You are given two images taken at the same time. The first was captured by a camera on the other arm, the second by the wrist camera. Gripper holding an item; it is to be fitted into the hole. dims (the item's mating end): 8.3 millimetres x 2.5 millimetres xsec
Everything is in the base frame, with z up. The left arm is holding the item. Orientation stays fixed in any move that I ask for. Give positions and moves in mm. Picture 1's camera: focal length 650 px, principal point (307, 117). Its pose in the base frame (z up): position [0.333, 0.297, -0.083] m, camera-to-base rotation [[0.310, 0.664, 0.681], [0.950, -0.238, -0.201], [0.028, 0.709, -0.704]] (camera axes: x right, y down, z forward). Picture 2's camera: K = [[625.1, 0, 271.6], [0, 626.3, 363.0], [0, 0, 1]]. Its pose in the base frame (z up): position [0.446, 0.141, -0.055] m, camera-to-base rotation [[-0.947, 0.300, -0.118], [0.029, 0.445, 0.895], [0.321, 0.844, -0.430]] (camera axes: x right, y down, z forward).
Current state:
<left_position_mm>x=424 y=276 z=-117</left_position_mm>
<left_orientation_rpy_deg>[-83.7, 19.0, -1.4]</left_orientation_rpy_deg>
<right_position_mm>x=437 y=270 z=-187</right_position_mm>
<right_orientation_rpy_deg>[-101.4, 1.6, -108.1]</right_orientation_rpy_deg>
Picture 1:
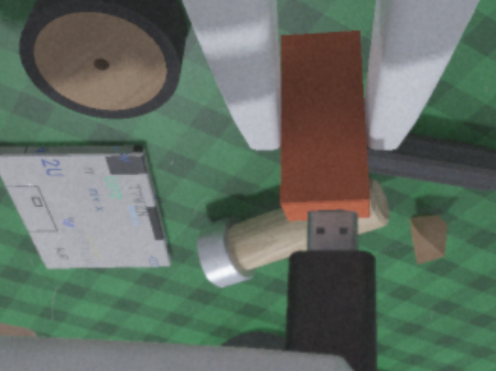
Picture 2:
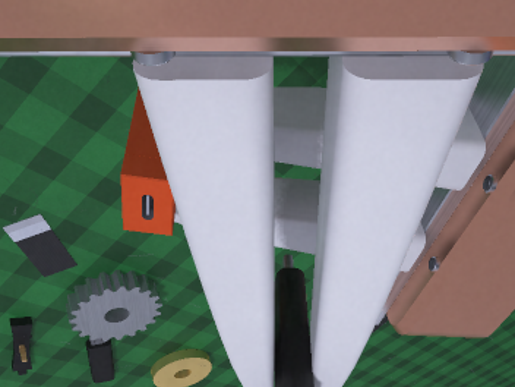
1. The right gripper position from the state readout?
x=437 y=270 z=-187

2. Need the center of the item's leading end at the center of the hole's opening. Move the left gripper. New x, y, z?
x=454 y=267 z=-140

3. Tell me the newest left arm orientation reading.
[-83.7, 19.0, -1.4]
